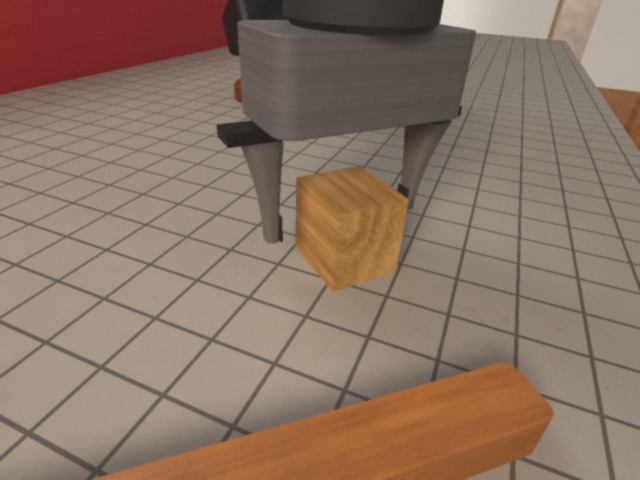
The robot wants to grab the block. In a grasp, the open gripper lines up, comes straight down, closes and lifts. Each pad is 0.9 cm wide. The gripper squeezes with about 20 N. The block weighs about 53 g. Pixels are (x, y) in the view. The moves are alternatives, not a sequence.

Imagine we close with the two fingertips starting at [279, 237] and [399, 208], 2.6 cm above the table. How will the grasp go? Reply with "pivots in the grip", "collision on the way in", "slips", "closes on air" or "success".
success

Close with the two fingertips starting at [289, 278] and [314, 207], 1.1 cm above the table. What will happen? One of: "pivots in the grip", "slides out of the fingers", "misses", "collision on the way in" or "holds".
slides out of the fingers

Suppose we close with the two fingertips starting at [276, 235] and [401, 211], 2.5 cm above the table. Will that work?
Yes

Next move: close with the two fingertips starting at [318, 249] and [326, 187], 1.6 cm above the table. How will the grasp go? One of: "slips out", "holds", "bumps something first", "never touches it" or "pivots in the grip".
bumps something first

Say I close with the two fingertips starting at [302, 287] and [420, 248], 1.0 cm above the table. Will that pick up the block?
Yes

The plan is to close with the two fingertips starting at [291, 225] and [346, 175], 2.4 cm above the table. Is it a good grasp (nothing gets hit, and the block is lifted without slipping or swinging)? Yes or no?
No

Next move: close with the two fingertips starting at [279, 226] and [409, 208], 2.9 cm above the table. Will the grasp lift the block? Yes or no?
Yes

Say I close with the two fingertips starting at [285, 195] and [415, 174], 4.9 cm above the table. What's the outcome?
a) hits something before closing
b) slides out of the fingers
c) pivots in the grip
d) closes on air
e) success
d

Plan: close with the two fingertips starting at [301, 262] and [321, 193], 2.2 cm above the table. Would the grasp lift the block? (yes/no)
no

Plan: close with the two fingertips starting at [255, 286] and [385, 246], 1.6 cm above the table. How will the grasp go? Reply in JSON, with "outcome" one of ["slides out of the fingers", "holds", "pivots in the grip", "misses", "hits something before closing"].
{"outcome": "hits something before closing"}

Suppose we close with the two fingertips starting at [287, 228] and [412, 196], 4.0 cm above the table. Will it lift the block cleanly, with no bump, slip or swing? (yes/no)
yes

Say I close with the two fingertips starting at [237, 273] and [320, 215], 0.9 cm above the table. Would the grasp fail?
Yes
